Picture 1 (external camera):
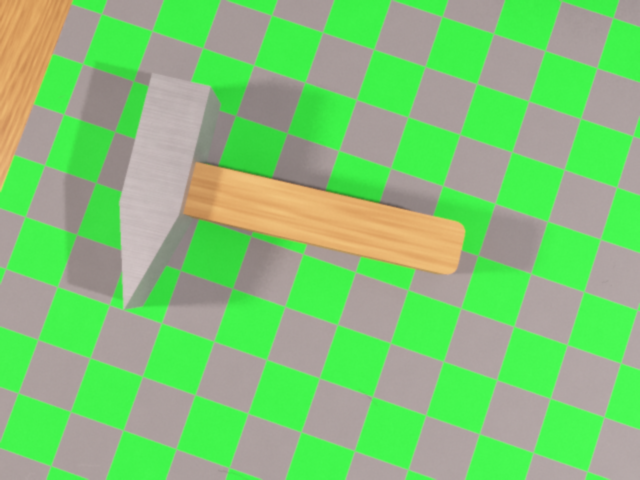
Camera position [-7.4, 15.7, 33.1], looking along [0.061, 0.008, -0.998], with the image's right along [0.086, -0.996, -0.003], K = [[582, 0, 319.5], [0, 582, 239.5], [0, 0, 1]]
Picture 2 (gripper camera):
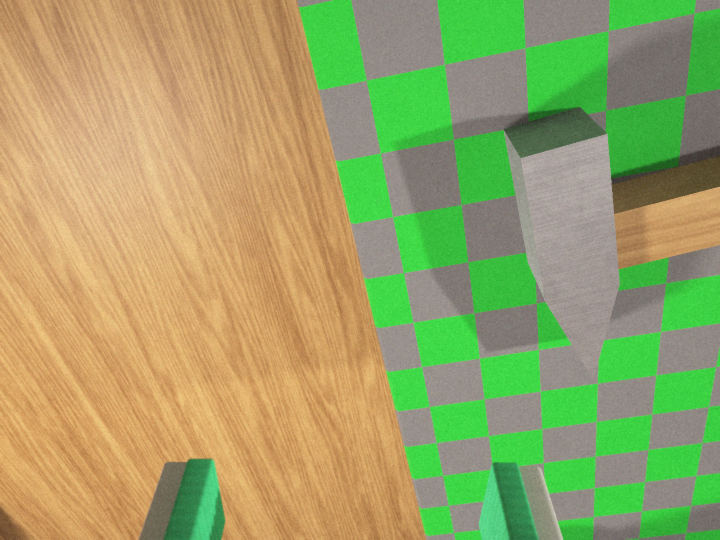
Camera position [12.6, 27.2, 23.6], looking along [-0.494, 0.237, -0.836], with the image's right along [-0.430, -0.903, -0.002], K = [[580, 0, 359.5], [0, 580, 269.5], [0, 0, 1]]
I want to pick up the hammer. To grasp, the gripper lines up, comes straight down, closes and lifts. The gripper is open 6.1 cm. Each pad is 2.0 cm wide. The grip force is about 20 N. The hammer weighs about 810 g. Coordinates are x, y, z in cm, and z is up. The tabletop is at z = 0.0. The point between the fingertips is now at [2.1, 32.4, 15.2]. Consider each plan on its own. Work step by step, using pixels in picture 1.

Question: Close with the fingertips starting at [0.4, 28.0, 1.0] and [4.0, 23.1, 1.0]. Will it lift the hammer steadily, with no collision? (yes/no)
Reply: Open fingertips: [115, 119] and [208, 63]
Their height above the table: 1.0 cm
Way in: clear.
The fingers overlap it by 2.2 cm from their tips.
They meet a corner or a slope.
That's too steep for friction to hold.
Answer: no

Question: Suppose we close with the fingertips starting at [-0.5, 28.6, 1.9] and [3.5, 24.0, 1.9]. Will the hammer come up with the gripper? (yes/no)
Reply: Open fingertips: [96, 129] and [187, 63]
Their height above the table: 1.9 cm
Way in: clear.
The fingers overlap it by 1.2 cm from their tips.
They meet a corner or a slope.
That's too steep for friction to hold.
Answer: no
